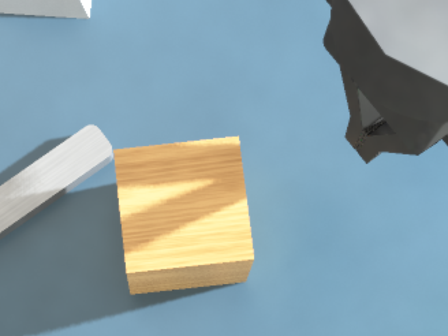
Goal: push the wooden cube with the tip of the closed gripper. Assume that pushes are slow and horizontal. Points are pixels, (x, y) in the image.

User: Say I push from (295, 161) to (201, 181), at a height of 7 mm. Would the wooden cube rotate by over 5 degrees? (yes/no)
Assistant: yes
